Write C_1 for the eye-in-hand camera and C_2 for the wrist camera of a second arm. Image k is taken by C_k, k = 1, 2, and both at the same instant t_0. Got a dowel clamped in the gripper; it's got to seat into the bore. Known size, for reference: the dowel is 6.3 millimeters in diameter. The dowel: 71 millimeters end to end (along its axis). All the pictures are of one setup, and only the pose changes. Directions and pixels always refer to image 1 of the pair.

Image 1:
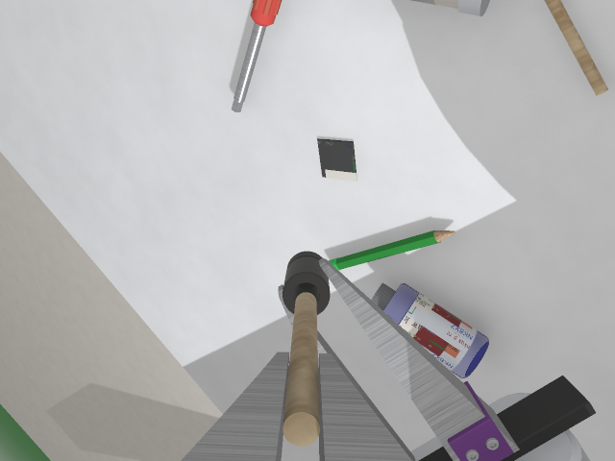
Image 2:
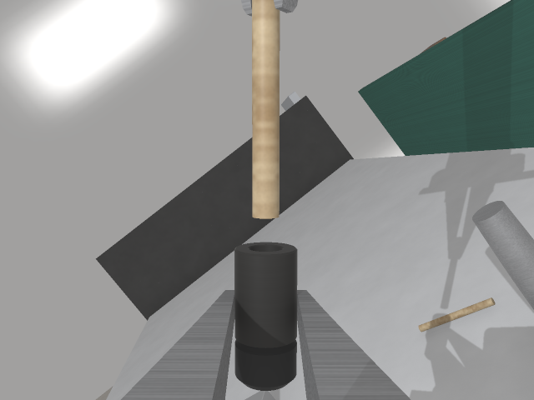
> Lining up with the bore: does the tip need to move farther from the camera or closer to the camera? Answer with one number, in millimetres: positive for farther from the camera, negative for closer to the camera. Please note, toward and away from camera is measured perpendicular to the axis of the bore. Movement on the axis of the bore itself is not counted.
0.0
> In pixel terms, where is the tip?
(305, 302)

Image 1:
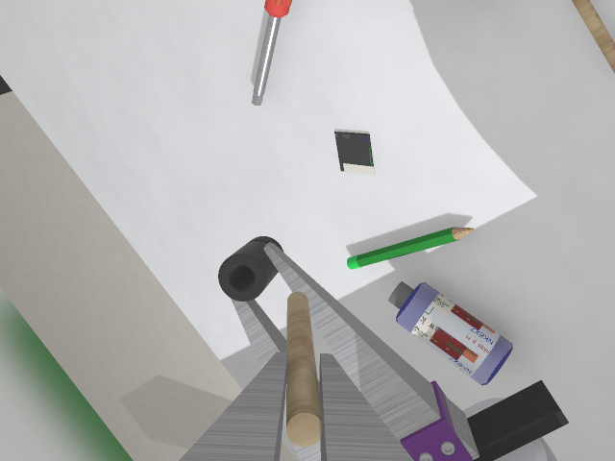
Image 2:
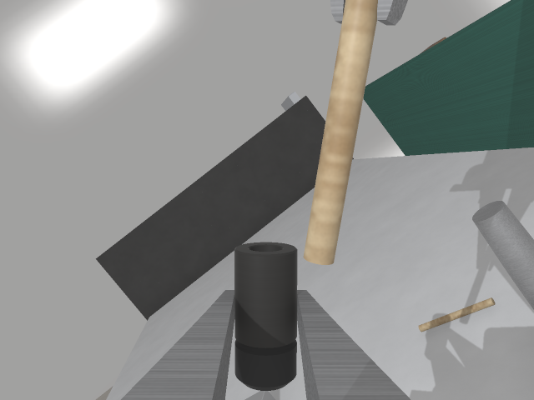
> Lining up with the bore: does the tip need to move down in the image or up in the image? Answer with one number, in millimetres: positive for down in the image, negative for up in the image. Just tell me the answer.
-6.3
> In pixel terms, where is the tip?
(297, 301)

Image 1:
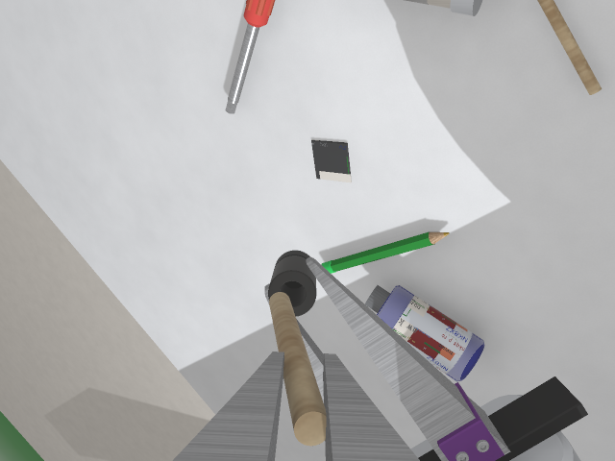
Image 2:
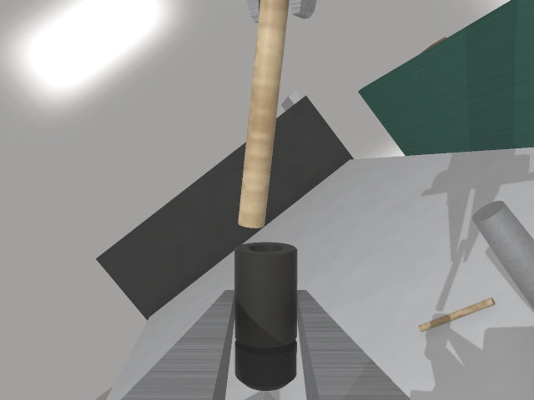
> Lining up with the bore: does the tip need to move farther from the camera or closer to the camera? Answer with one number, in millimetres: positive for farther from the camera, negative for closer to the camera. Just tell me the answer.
-1.5
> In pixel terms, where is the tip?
(279, 302)

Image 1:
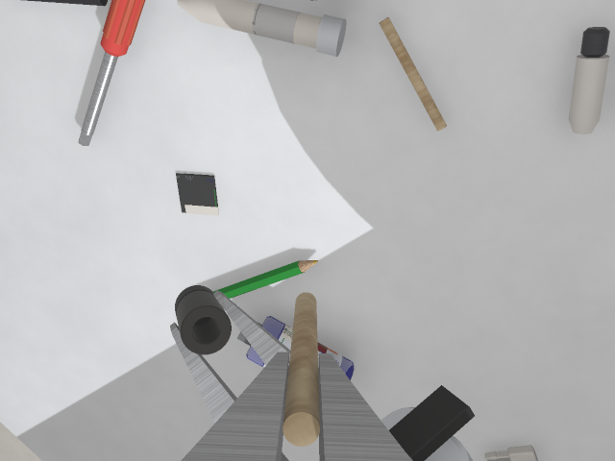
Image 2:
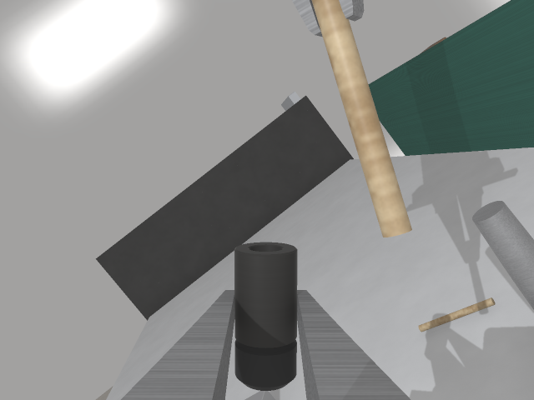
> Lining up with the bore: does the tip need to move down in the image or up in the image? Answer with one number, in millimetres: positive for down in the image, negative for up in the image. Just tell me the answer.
7.6
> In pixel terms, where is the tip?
(305, 302)

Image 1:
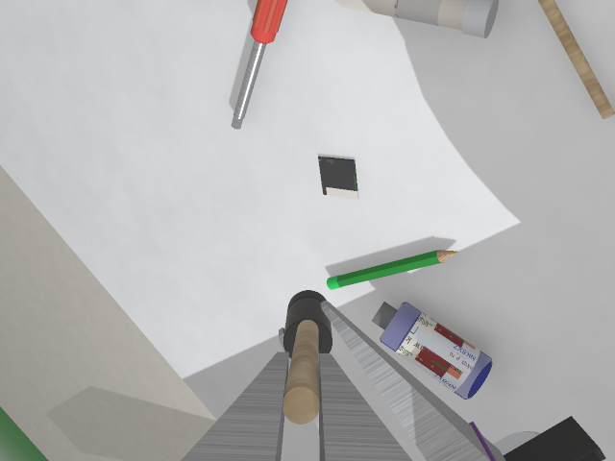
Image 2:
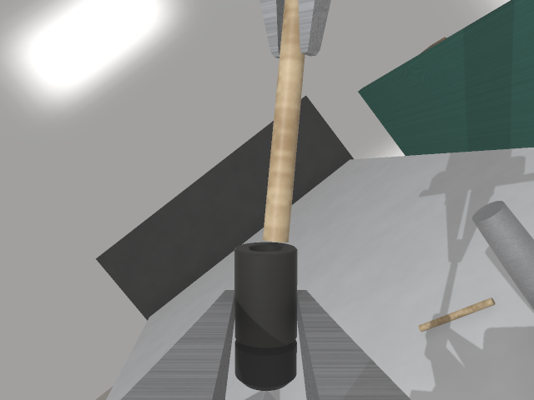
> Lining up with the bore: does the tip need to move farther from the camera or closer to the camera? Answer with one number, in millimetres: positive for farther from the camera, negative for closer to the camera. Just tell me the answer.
4.2
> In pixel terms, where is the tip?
(307, 330)
